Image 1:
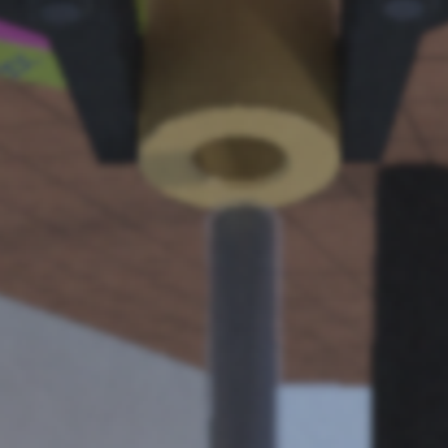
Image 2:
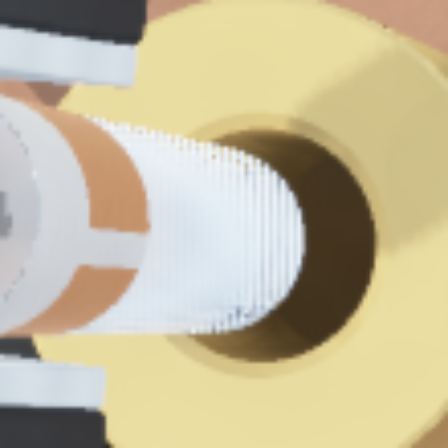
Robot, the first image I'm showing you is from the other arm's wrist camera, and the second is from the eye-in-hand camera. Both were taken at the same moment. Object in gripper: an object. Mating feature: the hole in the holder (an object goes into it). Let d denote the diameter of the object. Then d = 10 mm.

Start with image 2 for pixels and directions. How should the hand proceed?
It's lined up and straight, so push it straight in.
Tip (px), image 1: (243, 213)
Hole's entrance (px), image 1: (238, 163)
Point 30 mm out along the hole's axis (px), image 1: (237, 354)
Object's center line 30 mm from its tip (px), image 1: (242, 412)
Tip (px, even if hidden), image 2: (215, 240)
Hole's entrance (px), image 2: (258, 245)
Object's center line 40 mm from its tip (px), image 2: (34, 221)
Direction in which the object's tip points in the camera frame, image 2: [0.19, 0.05, 0.98]
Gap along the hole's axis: 8.1 mm
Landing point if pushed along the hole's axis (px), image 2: (244, 242)
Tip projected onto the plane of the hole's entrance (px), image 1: (243, 164)
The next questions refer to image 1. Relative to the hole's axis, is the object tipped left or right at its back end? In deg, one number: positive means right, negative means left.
0
